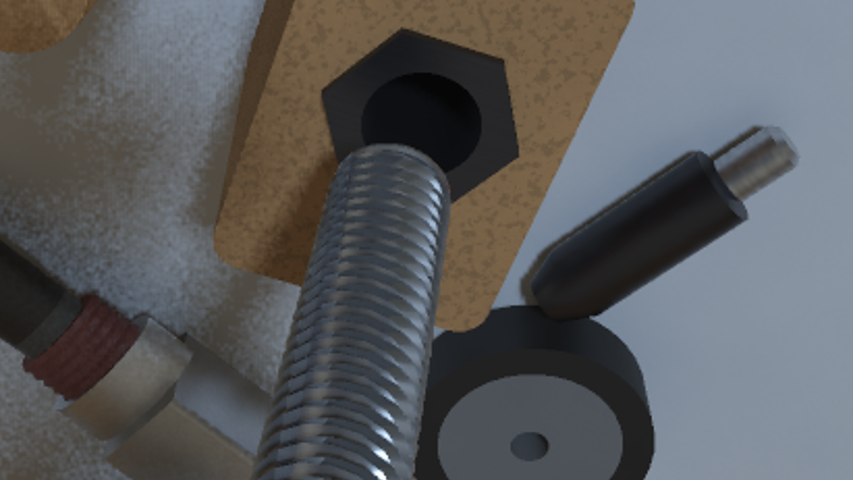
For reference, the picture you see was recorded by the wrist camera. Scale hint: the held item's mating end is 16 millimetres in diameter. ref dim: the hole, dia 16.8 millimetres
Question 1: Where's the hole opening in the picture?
[421, 126]
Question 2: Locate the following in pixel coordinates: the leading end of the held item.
[390, 193]
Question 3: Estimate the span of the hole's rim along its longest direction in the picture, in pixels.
121 px
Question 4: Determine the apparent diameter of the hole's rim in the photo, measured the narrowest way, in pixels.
104 px
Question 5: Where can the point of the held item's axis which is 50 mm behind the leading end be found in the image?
[337, 452]
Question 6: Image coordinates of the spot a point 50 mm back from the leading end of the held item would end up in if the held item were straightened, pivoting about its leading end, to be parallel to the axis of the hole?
[385, 458]
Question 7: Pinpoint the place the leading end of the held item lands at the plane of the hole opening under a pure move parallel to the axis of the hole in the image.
[392, 119]
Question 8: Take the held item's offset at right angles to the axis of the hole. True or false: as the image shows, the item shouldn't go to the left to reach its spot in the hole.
True
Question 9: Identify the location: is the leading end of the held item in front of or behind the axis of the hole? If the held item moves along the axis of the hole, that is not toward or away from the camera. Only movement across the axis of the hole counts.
In front
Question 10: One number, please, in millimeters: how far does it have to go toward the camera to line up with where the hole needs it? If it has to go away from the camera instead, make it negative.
-1.0 mm
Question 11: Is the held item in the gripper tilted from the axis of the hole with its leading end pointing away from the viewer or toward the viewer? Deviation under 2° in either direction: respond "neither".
neither
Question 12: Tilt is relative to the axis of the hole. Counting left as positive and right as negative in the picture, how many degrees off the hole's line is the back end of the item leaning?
6°
